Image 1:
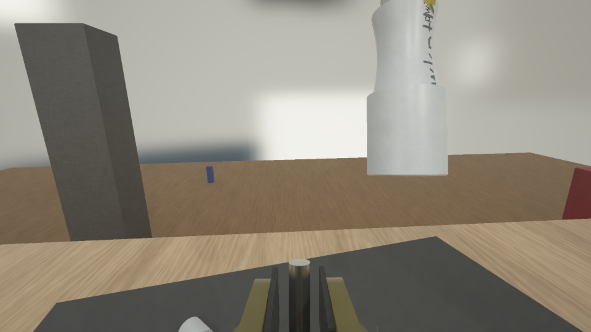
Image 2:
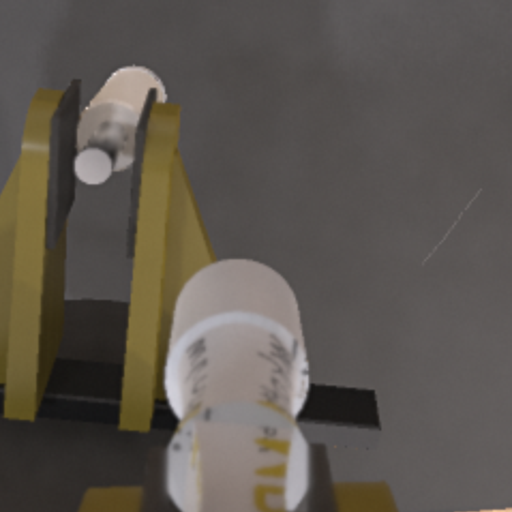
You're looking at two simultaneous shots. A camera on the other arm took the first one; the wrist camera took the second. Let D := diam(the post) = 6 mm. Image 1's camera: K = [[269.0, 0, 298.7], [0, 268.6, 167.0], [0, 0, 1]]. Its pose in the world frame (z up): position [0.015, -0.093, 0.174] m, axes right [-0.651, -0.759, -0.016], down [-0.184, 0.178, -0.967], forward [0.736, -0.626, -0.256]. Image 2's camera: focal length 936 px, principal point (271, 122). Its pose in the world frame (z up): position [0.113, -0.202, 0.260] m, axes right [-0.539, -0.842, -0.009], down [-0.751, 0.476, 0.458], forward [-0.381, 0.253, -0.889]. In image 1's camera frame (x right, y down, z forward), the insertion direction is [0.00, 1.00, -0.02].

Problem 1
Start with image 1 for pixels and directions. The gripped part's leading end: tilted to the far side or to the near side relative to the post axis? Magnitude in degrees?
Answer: 0°

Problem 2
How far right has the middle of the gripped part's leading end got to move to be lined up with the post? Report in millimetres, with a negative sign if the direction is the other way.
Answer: -27

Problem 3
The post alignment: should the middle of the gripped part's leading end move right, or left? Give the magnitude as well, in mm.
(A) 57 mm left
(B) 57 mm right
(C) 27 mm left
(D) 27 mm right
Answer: C

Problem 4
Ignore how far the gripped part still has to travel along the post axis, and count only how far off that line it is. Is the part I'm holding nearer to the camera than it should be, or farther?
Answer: It's nearer than it should be.

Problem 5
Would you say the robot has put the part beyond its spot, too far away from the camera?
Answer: No
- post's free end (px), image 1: (299, 262)
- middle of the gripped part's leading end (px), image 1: (405, 175)
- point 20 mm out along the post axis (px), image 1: (299, 190)
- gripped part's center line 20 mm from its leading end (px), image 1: (404, 90)
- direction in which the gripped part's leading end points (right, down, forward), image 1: [0.00, 1.00, -0.02]
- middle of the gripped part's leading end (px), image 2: (236, 316)
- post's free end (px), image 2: (93, 166)
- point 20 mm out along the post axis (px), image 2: (72, 201)
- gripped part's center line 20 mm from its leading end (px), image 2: (237, 384)
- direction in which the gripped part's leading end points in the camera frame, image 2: [-0.04, -0.20, 0.98]
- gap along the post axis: 24 mm
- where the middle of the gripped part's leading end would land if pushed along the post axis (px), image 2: (236, 257)
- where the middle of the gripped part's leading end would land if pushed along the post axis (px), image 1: (406, 280)
